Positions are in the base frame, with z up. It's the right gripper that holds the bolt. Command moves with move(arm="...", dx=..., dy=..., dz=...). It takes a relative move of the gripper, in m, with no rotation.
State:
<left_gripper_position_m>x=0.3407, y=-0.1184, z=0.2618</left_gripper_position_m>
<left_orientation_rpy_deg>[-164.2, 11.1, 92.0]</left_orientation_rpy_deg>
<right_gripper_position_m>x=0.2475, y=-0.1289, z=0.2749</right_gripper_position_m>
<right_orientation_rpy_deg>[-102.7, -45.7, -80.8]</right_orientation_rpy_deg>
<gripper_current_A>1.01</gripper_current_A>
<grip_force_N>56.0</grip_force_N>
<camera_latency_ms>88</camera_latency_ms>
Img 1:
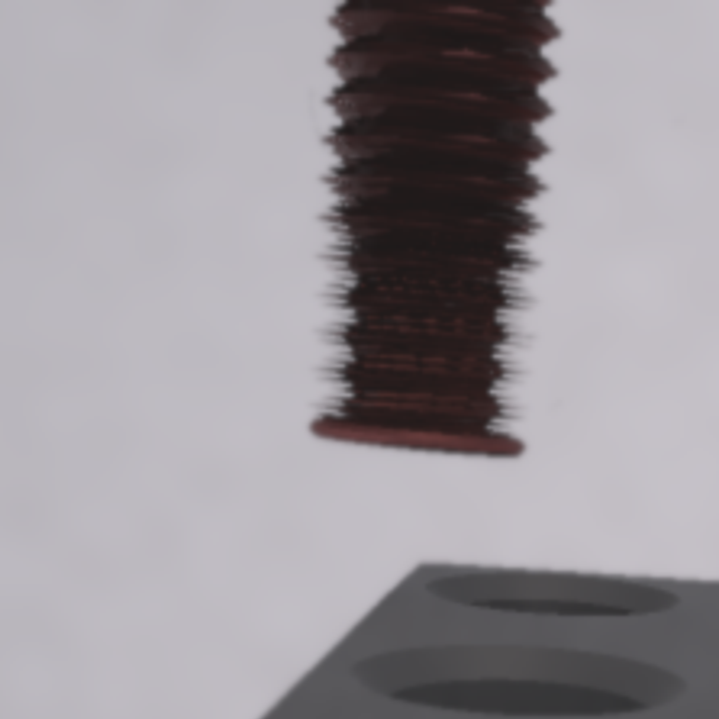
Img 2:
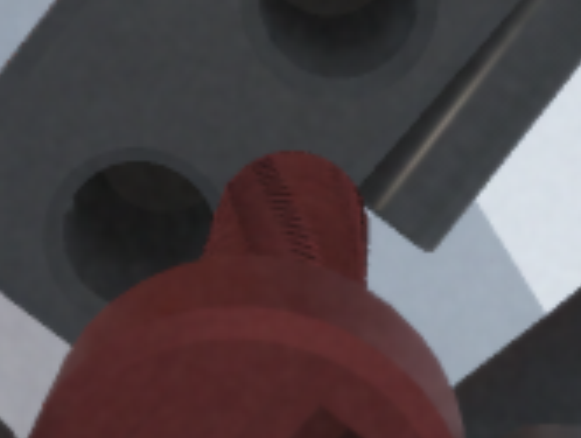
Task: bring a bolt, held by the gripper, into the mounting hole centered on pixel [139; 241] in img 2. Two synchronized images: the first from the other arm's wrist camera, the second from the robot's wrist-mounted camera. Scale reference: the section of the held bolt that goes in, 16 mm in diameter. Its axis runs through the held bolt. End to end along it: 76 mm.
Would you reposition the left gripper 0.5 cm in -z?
move(arm="left", dx=0.0000, dy=0.0000, dz=-0.0050)
